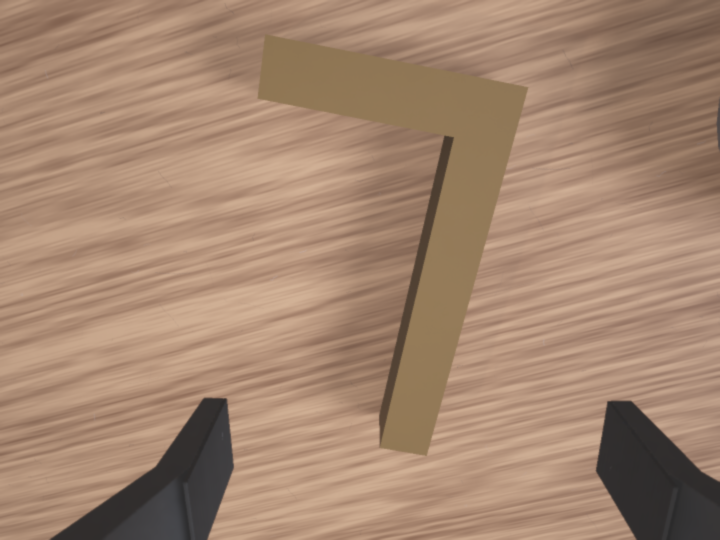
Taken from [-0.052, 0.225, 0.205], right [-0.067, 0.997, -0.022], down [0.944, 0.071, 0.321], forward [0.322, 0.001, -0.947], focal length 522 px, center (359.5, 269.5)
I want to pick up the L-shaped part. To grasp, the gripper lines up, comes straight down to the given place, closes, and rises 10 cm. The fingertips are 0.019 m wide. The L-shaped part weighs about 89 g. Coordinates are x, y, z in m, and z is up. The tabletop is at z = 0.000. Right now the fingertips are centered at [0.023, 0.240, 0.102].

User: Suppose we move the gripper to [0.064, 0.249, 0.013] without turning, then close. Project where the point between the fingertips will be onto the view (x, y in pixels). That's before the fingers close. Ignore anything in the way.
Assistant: [408, 386]

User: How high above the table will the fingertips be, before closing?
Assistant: 0.013 m

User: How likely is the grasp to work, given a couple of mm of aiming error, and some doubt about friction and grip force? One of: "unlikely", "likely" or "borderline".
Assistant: likely
